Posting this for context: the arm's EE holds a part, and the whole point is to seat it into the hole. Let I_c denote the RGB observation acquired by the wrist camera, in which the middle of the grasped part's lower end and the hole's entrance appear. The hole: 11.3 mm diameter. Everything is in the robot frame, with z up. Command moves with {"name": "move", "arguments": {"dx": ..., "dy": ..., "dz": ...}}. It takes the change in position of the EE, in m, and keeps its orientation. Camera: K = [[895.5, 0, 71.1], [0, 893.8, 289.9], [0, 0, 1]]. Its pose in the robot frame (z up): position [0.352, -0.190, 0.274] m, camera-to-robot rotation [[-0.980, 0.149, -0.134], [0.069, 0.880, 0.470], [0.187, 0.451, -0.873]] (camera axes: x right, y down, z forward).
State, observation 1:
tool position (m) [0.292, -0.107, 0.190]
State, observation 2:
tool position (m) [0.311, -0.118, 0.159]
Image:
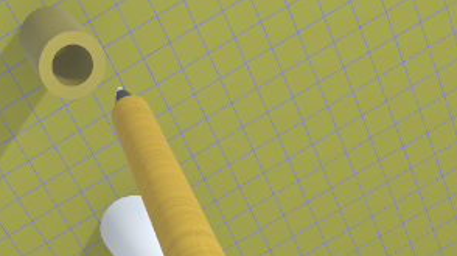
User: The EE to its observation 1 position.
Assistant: {"name": "move", "arguments": {"dx": -0.019, "dy": 0.011, "dz": 0.031}}
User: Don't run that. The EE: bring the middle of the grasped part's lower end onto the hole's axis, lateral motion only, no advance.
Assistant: {"name": "move", "arguments": {"dx": 0.011, "dy": -0.006, "dz": 0.000}}
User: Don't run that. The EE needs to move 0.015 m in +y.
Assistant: {"name": "move", "arguments": {"dx": 0.000, "dy": 0.015, "dz": 0.000}}
